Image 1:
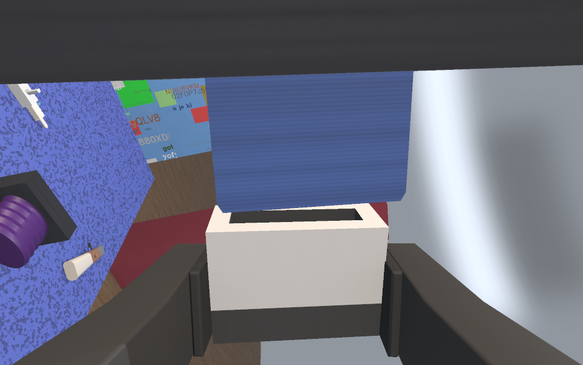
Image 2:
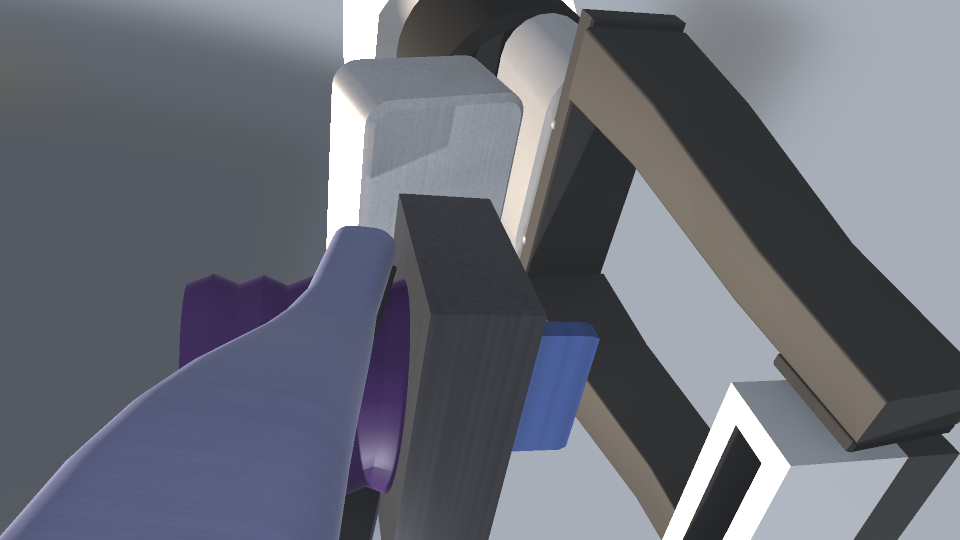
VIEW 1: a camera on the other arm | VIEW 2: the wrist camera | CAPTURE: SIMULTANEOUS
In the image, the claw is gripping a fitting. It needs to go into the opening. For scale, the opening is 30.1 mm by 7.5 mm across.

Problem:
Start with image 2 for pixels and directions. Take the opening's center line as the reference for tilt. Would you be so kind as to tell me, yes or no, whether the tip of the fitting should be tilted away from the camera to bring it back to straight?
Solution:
No
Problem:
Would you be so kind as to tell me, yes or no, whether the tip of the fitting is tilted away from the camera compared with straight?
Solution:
Yes
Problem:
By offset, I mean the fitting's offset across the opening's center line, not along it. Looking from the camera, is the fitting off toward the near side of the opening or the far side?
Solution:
Far side
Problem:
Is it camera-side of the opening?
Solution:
No.
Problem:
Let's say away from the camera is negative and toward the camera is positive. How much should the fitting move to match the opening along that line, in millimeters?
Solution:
+18.6 mm
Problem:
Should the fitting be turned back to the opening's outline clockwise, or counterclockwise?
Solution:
clockwise
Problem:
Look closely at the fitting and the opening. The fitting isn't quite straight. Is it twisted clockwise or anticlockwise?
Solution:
anticlockwise
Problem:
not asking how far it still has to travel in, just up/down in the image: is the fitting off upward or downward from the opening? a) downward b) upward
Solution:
b
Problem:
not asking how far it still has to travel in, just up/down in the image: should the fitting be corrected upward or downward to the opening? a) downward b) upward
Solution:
a
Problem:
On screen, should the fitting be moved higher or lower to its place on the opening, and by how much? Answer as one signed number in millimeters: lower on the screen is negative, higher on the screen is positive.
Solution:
-21.4 mm
